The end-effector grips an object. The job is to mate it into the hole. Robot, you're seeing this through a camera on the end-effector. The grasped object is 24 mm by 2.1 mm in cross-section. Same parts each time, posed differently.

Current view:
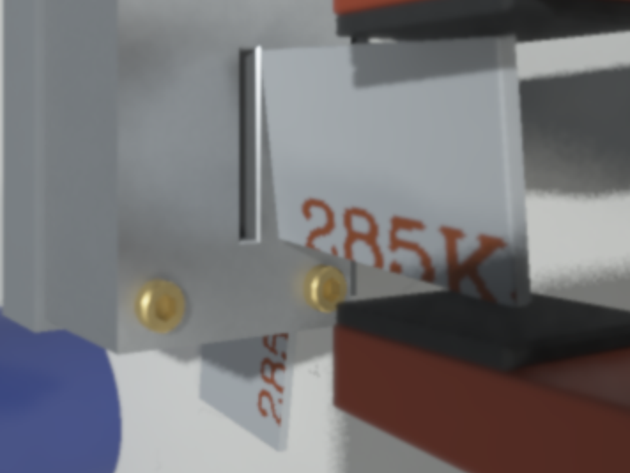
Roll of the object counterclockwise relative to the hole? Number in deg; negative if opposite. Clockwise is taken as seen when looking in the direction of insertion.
+10
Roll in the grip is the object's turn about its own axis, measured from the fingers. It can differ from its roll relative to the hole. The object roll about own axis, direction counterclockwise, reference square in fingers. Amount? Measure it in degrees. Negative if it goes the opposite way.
+9
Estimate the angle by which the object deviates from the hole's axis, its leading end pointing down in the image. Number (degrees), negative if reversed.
-4
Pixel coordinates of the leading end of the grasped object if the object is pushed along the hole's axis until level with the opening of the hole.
(262, 144)

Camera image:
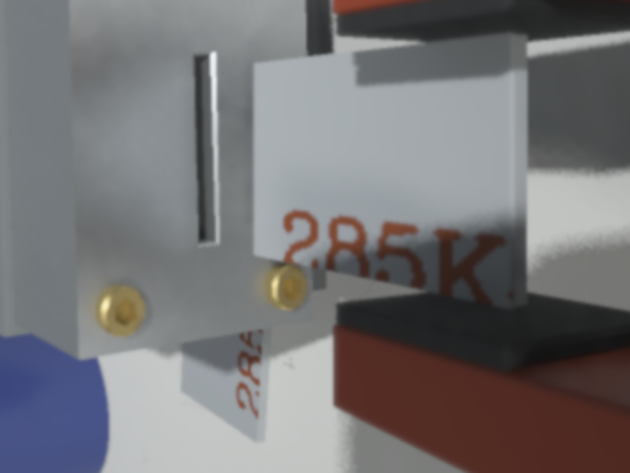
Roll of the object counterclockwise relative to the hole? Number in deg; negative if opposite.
-2
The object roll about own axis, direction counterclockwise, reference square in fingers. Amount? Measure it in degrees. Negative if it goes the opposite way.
0
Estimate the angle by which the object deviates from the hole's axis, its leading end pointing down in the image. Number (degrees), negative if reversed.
0
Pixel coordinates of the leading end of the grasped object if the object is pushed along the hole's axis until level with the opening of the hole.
(229, 157)

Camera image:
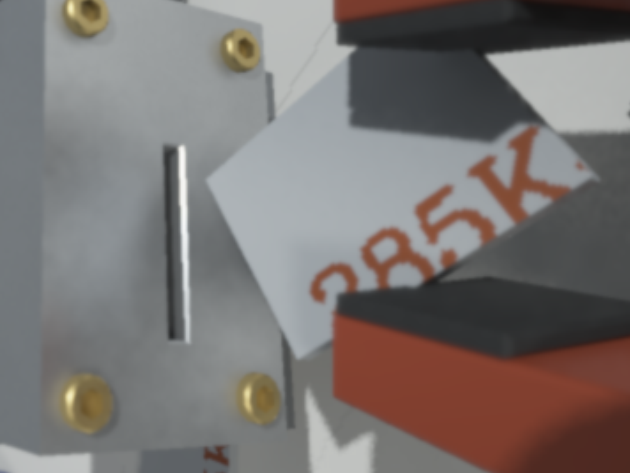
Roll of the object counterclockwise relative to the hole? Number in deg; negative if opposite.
-1
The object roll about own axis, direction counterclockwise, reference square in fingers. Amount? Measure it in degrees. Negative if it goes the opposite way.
-15
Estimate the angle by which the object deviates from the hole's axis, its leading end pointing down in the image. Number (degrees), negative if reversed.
+28
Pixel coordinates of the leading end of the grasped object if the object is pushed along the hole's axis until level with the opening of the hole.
(188, 268)

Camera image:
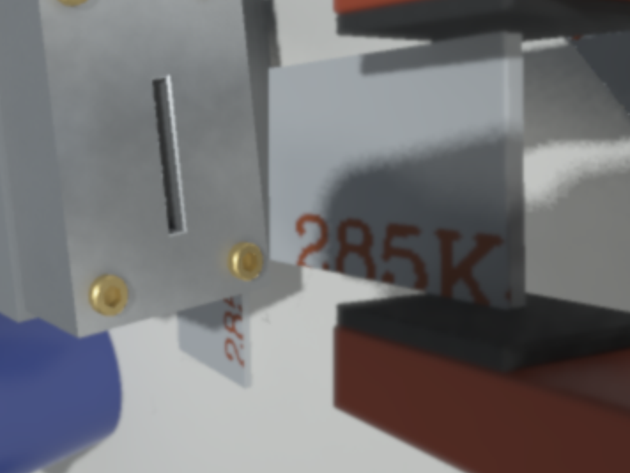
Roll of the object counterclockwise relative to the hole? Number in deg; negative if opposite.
-8
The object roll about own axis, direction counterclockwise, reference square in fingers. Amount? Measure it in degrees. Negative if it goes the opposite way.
-1
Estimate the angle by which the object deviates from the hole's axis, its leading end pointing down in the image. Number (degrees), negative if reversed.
+1
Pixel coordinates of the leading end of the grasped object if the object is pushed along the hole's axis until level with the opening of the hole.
(157, 157)

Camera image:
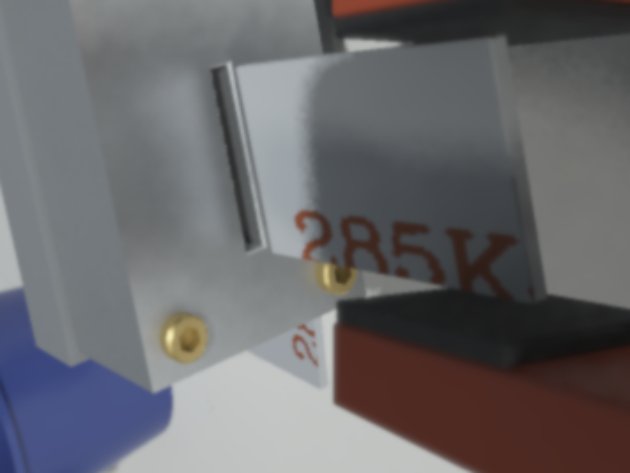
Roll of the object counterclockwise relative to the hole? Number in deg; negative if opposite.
0
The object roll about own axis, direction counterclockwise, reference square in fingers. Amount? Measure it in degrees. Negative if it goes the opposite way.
+14
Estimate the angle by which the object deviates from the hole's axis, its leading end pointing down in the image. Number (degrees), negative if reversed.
0
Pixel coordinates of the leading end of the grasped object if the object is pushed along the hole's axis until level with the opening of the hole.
(238, 157)

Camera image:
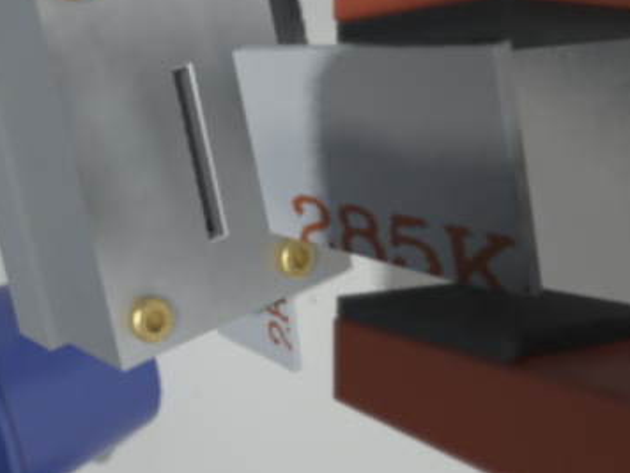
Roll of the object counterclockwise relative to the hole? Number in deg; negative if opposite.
+4
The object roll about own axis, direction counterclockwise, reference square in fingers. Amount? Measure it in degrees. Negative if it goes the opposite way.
+19
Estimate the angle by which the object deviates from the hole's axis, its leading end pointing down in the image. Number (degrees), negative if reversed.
-5
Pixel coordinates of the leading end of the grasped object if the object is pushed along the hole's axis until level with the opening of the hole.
(196, 140)

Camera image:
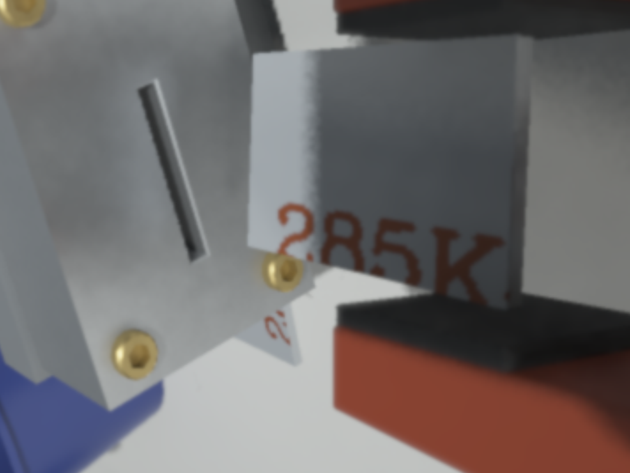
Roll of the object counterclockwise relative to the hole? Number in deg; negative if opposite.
-20
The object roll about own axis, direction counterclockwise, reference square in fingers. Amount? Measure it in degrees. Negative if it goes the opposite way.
0
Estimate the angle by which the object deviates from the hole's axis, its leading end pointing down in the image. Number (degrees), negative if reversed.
-2
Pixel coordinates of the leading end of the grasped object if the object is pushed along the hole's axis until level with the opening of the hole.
(211, 148)

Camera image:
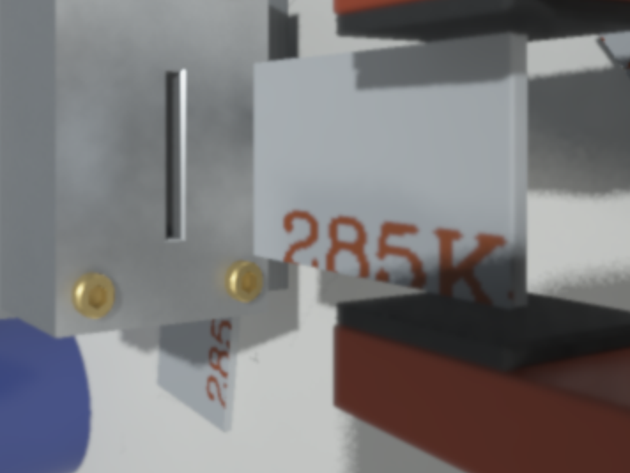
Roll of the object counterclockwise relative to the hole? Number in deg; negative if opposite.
0
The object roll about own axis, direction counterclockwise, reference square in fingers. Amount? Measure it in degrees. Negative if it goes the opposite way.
0
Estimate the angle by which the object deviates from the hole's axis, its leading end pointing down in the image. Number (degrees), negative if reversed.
0
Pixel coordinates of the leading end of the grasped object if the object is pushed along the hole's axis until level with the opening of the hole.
(175, 155)
